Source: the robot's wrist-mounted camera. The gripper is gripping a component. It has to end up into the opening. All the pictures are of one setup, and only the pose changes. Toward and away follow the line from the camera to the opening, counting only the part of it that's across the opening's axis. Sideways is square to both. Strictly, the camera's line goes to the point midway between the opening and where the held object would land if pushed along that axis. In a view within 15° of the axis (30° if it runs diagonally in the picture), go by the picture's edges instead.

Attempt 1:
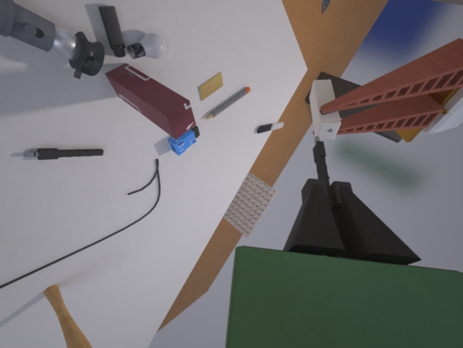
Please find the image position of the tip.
(316, 137)
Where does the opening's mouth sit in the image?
(329, 130)
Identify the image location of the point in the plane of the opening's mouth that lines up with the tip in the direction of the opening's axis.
(316, 134)
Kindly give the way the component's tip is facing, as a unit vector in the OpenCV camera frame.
[0.13, -0.80, 0.58]

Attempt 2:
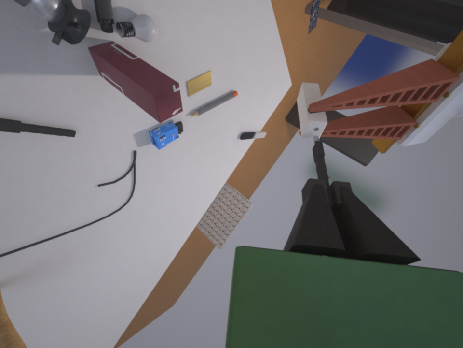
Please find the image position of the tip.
(315, 136)
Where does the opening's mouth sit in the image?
(316, 129)
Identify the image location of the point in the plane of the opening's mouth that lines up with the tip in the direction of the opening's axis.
(314, 132)
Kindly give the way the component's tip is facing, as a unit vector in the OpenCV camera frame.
[0.11, -0.81, 0.58]

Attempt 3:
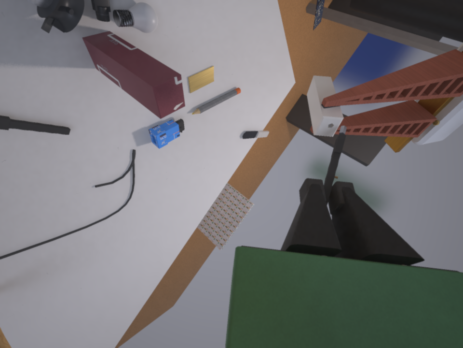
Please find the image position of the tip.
(343, 126)
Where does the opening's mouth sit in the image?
(330, 125)
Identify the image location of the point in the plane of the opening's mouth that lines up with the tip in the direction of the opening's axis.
(343, 125)
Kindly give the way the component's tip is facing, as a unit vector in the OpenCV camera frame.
[0.36, -0.90, 0.24]

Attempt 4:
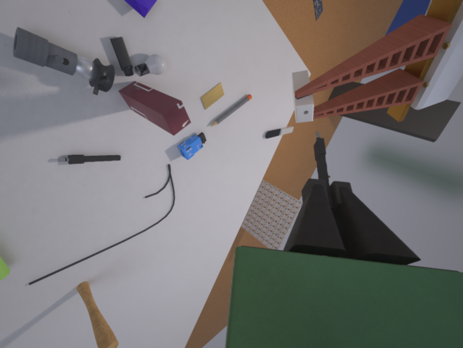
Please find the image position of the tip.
(317, 133)
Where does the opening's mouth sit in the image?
(306, 112)
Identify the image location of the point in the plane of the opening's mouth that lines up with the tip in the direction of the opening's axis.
(313, 112)
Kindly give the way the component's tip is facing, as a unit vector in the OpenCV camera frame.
[0.11, -0.86, 0.50]
